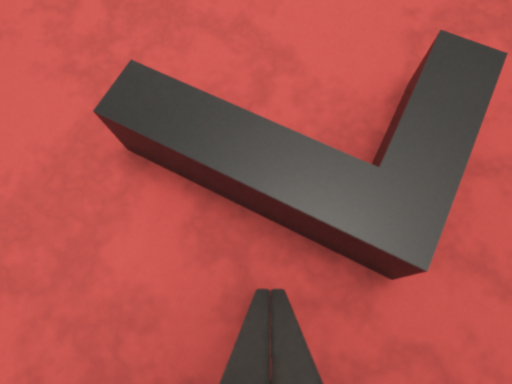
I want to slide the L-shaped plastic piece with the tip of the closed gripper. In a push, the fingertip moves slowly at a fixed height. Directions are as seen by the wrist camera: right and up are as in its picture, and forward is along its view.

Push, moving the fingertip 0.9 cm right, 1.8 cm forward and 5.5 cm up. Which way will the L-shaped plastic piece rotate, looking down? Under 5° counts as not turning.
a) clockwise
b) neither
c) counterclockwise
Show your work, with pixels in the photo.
The push goes from [270, 297] to [293, 141].
In the photo, it goes mostly up.
The center of mass is at [318, 156]. Projected to the push's height, it's at [315, 165].
The push's line passes left of the center of mass.
Pushing up, left of the center of mass, turns it clockwise.
Answer: a

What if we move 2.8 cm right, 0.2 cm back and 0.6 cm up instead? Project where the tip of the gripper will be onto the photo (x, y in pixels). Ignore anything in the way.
[356, 281]

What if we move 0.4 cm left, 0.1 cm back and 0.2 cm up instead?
[258, 290]
